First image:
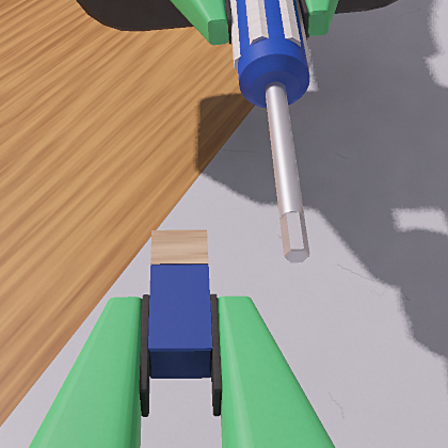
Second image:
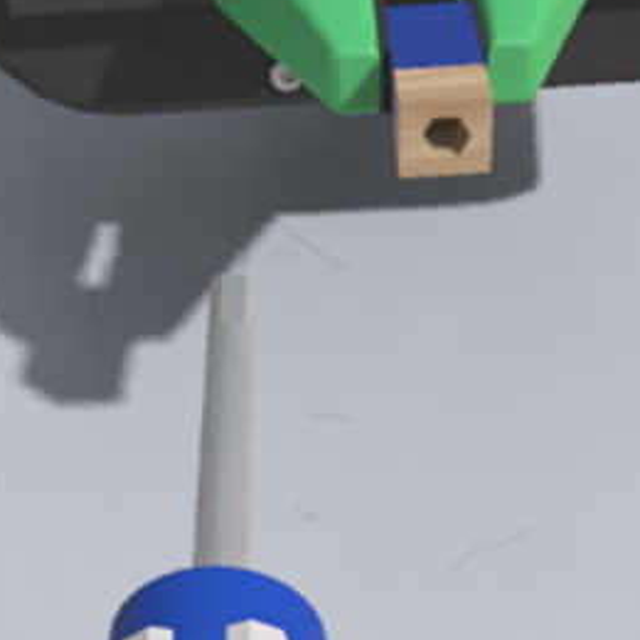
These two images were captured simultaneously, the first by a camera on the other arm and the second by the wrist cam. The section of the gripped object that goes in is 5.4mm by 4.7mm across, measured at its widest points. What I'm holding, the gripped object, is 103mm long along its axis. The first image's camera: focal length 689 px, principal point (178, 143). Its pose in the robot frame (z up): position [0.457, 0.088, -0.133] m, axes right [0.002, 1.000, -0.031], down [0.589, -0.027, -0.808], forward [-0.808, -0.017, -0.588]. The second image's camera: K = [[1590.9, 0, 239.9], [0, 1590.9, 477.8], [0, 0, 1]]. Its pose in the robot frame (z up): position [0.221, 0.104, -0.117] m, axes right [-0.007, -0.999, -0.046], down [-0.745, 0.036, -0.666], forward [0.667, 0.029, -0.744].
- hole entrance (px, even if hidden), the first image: (179, 246)
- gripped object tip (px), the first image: (297, 257)
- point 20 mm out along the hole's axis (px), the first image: (178, 169)
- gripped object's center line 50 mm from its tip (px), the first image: (276, 97)
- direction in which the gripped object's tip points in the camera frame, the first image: [-0.01, 0.71, -0.71]
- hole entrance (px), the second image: (445, 137)
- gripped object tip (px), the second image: (234, 290)
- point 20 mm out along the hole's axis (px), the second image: (465, 236)
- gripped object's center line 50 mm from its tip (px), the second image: (220, 597)
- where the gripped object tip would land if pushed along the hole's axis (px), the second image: (234, 253)
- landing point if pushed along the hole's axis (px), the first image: (302, 287)
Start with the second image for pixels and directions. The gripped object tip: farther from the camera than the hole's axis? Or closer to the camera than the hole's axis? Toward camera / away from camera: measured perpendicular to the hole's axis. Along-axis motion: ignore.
farther
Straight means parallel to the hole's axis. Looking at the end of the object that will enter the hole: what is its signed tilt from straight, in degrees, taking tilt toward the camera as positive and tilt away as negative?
-1.8°
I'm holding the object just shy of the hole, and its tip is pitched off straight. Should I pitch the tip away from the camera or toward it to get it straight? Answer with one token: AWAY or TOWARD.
TOWARD
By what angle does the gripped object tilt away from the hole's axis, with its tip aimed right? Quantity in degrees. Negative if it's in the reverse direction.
1.1
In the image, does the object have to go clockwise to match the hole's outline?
No.
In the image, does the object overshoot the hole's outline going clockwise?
Yes.
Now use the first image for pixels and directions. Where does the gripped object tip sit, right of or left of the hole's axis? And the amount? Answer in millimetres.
right, 22.6 mm
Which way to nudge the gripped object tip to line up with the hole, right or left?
left
